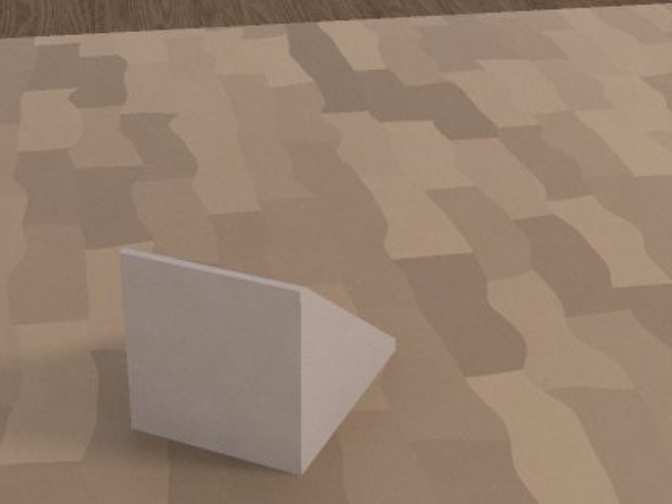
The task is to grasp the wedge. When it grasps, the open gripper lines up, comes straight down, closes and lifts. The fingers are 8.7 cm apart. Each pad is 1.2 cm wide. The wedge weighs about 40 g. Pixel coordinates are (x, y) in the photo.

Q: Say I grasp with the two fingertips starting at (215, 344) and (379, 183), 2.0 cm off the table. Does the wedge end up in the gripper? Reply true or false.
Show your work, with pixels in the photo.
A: Way in: a finger hits the wedge at (200, 265).
Answer: false
